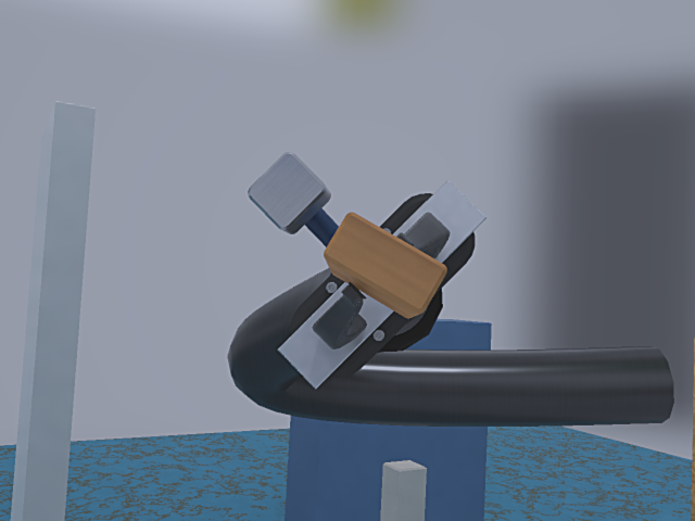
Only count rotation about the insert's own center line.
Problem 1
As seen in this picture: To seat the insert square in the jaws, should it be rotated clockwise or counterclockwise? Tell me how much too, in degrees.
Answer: 15° clockwise

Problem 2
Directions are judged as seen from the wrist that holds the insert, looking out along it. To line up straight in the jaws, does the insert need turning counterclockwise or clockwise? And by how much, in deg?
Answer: 15° counterclockwise

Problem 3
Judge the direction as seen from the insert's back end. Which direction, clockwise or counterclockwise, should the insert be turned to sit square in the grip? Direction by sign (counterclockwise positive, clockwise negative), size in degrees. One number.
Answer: +15
